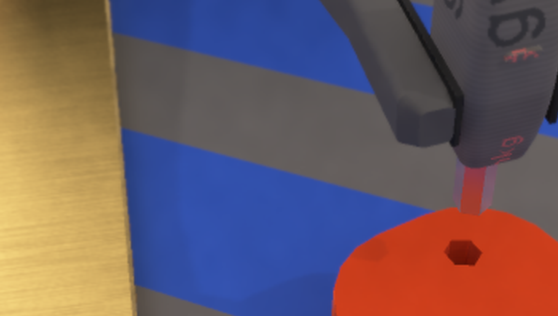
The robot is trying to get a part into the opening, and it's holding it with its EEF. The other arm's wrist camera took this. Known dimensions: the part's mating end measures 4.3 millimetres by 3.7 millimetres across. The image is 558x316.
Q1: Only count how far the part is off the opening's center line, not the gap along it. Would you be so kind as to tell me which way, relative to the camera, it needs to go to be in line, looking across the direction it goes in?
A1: Away from the camera

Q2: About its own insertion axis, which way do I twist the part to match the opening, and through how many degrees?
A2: Counterclockwise, through 15 degrees.

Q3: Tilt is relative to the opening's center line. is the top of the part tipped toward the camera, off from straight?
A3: yes

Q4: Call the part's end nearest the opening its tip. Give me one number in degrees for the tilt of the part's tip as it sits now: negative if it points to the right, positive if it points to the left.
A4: -4°

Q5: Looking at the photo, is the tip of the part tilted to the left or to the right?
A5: To the right.

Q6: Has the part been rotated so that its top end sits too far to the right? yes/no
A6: no
